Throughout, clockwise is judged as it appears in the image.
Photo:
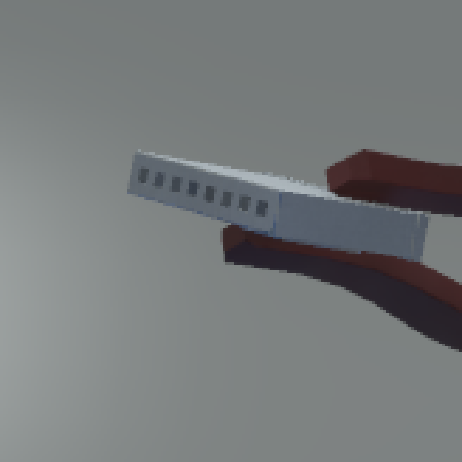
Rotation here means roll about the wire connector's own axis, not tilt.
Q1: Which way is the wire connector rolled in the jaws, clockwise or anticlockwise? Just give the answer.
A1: clockwise
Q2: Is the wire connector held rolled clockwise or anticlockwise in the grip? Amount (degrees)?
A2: clockwise, 31.7°
